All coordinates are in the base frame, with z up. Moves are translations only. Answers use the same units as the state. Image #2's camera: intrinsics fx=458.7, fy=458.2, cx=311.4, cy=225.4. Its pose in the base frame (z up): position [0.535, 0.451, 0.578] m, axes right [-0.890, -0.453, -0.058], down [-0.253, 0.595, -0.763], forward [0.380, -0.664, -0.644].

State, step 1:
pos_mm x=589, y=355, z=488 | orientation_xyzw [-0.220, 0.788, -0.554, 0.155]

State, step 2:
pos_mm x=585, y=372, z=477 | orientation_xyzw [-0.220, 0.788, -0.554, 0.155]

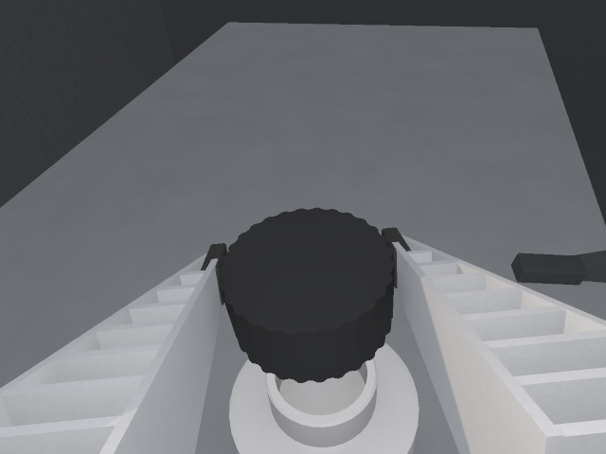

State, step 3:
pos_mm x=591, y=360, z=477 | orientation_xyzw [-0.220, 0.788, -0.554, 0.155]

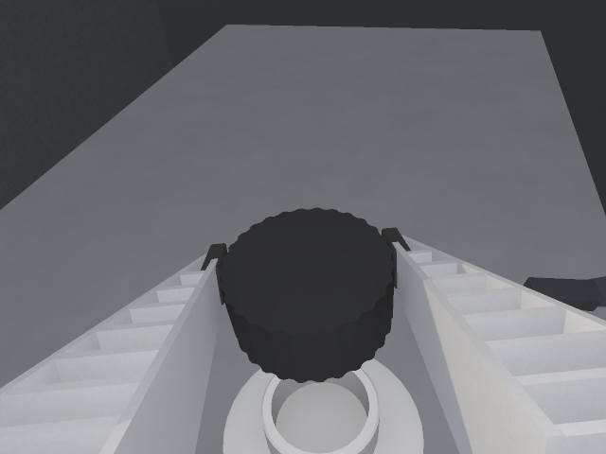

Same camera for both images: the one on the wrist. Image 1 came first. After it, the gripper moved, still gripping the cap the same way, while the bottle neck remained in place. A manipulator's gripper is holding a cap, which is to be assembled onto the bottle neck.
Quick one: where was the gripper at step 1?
x=589, y=355, z=488
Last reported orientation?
[-0.220, 0.788, -0.554, 0.155]
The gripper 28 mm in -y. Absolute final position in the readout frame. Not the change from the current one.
x=591, y=332, z=477
